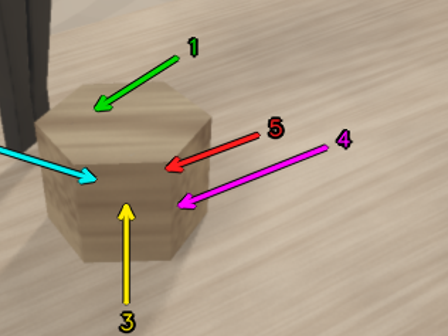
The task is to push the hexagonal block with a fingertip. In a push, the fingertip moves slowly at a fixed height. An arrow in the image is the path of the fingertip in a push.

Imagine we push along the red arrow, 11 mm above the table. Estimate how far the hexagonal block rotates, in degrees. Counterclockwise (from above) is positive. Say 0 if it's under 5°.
0
